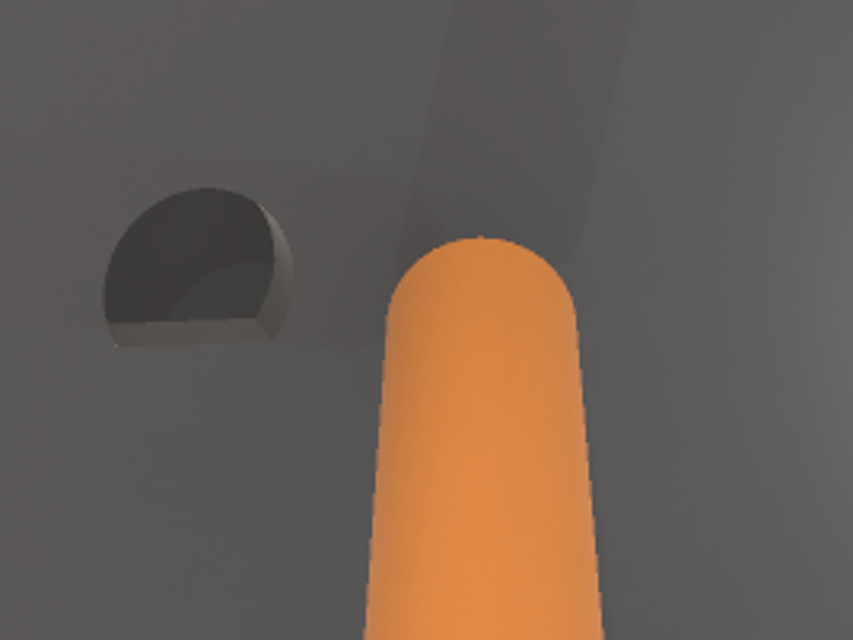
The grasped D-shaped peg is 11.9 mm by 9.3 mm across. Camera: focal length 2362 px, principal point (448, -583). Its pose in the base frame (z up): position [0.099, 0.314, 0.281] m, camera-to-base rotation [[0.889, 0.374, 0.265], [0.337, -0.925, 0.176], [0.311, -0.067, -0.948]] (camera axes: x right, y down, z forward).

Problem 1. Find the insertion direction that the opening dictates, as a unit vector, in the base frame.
[0.00, 0.00, -1.00]
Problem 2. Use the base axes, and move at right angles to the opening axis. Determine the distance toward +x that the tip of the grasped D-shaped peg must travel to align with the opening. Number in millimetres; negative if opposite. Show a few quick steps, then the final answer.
Move to the right ≈ -16.9 mm, along [0.94, 0.35, 0.00]
Move toward the bottom of the picture ≈ -2.7 mm, along [0.35, -0.94, 0.00]
x: -16.9 × 0.94 + -2.7 × 0.35 = -16.8 mm
Answer: -16.8
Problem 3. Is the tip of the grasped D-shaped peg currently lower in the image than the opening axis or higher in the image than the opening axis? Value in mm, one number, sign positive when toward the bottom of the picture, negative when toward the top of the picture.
2.7
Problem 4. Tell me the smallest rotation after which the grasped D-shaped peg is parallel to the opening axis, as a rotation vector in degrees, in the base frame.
[-17, 13, 0]
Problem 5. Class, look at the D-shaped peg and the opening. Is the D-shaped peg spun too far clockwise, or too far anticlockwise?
anticlockwise
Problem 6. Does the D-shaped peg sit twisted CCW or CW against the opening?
It sits twisted 6° CCW.
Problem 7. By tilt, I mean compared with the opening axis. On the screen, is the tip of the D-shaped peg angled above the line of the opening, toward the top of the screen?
Yes
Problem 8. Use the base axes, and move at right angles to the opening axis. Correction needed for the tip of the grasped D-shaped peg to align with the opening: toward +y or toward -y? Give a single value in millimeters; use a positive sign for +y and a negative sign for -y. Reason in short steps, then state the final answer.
Move to the right ≈ -16.9 mm, along [0.94, 0.35, 0.00]
Move toward the bottom of the picture ≈ -2.7 mm, along [0.35, -0.94, 0.00]
y: -16.9 × 0.35 + -2.7 × -0.94 = -3.4 mm
Answer: -3.4
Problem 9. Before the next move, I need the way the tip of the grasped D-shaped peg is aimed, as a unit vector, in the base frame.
[0.22, 0.30, -0.93]
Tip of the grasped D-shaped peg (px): (481, 327)
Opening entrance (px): (199, 287)
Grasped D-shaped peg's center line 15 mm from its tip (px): (482, 463)
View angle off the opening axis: 20°
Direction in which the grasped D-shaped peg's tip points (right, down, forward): [0.01, -0.13, 0.99]
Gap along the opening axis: 4.9 mm
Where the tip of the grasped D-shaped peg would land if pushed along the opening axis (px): (456, 305)
